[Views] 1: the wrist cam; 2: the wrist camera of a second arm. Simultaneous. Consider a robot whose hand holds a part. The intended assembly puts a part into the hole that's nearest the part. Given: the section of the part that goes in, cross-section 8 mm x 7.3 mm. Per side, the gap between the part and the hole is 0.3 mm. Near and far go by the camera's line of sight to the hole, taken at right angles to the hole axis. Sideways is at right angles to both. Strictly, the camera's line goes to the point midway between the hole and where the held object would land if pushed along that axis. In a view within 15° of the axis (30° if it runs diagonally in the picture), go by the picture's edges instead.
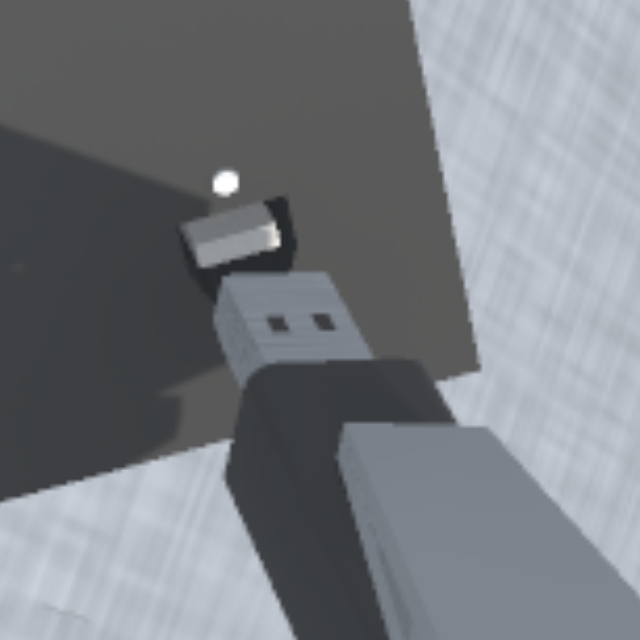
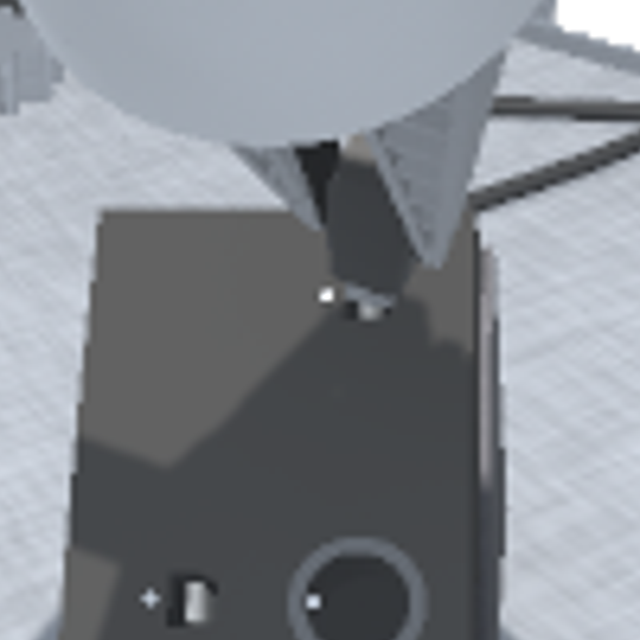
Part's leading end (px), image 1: (264, 308)
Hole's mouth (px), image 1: (241, 251)
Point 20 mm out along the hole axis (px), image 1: (328, 410)
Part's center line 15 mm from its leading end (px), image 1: (337, 451)
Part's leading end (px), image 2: (376, 285)
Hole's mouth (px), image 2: (368, 296)
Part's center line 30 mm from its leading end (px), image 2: (379, 202)
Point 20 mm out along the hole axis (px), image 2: (352, 245)
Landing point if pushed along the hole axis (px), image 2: (379, 297)
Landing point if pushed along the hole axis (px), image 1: (244, 271)
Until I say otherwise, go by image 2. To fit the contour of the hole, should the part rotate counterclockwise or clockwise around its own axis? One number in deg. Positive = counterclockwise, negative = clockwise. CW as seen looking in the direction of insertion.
19
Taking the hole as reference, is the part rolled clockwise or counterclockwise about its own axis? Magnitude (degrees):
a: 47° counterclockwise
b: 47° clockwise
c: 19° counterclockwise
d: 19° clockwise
d
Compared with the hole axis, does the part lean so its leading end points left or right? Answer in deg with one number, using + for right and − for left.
-7
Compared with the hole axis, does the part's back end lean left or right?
Right
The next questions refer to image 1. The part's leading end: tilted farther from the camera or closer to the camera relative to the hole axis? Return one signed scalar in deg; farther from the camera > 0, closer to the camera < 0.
-7
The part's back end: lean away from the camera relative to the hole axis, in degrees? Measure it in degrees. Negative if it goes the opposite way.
7
